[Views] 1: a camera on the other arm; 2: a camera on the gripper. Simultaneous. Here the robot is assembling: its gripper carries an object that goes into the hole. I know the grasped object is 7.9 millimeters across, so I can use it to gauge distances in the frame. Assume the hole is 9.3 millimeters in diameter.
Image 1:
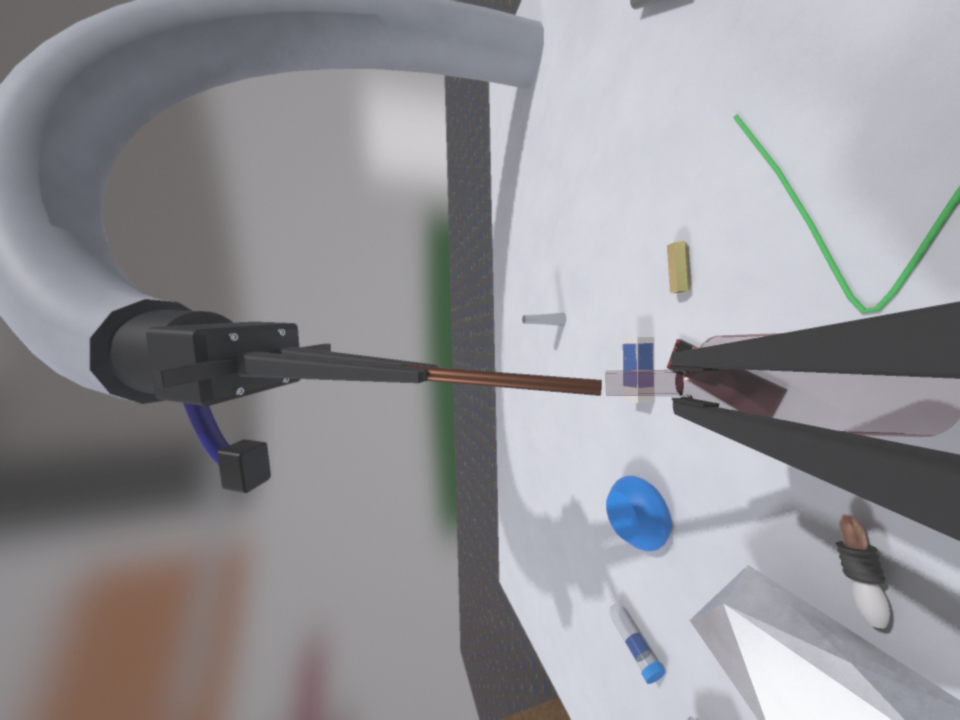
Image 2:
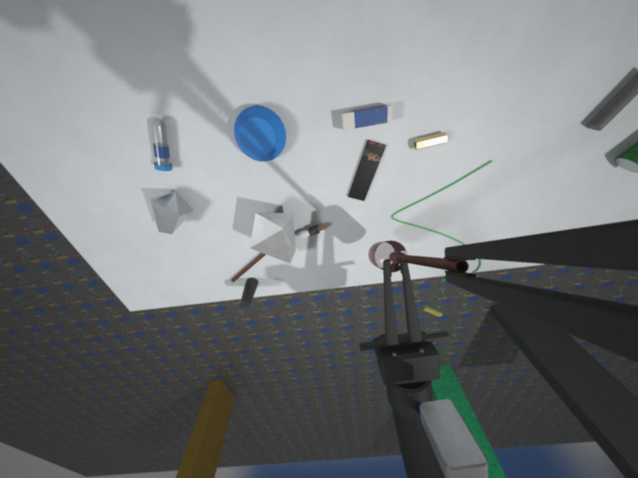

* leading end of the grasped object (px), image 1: (601, 387)
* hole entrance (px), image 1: (605, 383)
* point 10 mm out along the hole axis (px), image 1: (583, 383)
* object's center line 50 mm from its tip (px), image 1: (499, 379)
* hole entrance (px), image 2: (401, 258)
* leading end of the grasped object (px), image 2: (399, 257)
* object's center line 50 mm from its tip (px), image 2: (421, 260)
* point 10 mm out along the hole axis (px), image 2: (404, 258)
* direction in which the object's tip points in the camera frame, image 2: [-0.01, 0.04, 1.00]
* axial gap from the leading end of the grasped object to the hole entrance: 2 mm
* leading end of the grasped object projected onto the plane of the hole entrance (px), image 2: (399, 257)
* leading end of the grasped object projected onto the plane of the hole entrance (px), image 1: (605, 387)
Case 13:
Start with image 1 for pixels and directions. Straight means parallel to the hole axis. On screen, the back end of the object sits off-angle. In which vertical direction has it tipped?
Up
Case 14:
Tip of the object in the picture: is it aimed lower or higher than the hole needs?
lower
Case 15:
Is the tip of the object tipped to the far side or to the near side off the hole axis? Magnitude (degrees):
far side, 1 degree
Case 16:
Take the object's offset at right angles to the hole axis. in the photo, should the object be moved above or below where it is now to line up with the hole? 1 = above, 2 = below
1
